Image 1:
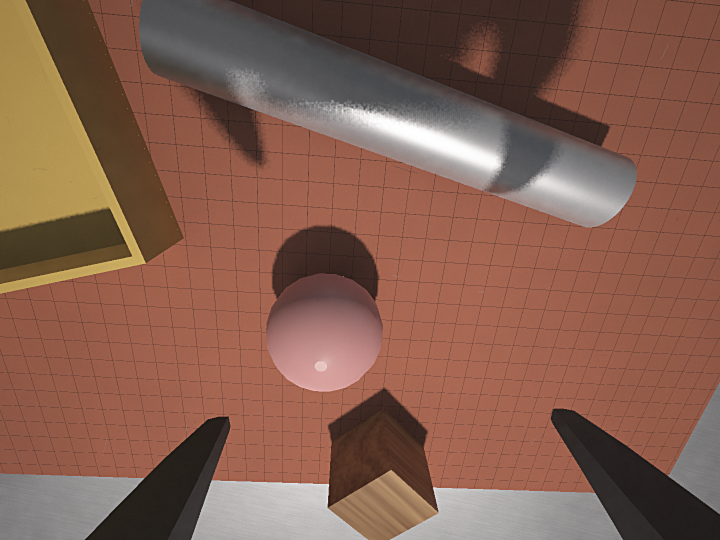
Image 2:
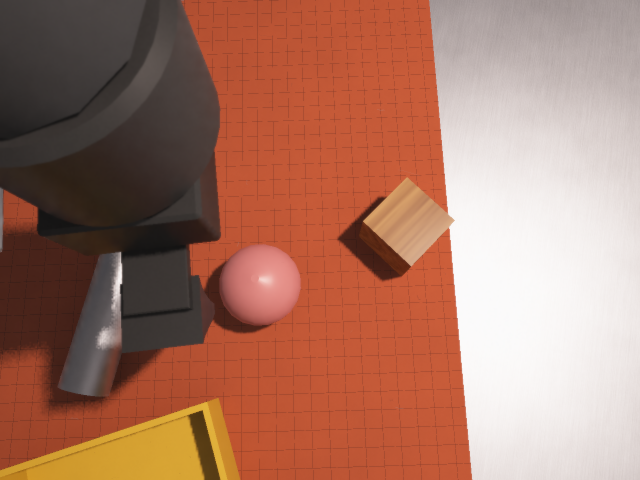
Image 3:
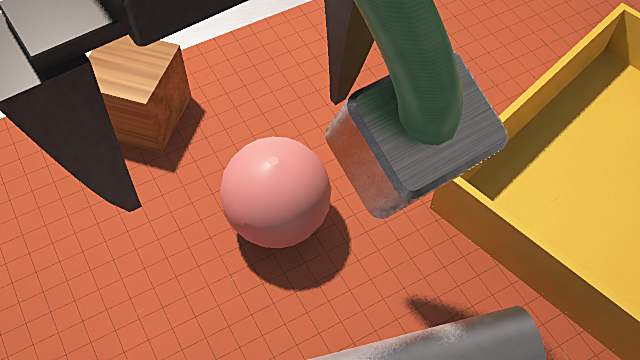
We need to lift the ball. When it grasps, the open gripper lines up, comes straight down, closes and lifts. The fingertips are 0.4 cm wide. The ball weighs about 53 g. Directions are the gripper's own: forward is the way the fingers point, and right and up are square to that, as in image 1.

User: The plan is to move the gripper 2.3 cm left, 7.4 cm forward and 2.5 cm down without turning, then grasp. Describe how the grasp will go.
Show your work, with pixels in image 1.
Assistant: Open fingertips: [237, 345] and [415, 342]
Their height above the table: 3.0 cm
Way in: clear.
The fingers overlap it by 2.5 cm from their tips.
Width at the pads: 5.4 cm
Once gripped, the pads press on it about 15° from head-on.
Weight: about 53 g
Center of mass: [325, 330], 0.6 cm horizontally from the middle of where it's gripped
The pads can hold that.
Answer: It's held firmly, and lifts cleanly.

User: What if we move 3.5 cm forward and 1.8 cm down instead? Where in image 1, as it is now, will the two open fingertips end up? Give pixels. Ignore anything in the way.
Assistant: [265, 386] and [493, 381]
